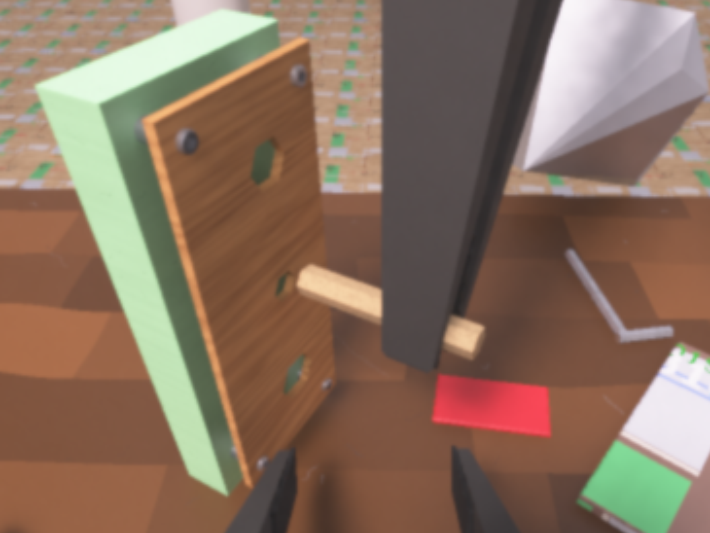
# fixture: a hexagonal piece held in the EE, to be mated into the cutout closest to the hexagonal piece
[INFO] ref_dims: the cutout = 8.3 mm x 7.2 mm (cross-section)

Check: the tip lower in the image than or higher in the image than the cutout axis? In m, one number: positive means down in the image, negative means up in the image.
-0.003

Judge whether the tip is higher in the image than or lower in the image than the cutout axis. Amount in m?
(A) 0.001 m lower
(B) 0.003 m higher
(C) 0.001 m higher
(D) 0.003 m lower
B
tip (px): (305, 279)

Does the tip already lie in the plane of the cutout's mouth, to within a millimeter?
no
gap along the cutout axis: 0.004 m
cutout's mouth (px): (285, 286)
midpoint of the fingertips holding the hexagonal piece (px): (419, 350)
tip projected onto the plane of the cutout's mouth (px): (292, 274)

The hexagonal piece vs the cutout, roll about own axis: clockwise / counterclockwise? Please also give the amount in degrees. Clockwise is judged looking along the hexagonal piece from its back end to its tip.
Unclear from this view: probably between 19° clockwise and 10° counterclockwise. A closer look or another angle would help.

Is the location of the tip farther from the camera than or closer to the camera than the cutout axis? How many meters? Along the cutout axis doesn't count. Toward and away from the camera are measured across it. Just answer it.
farther, 0.002 m

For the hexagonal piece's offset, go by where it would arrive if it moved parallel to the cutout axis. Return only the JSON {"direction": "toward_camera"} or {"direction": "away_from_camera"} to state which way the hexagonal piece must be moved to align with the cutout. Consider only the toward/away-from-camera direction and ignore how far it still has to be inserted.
{"direction": "toward_camera"}
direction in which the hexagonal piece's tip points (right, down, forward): [-0.87, -0.33, 0.36]
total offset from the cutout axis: 0.004 m
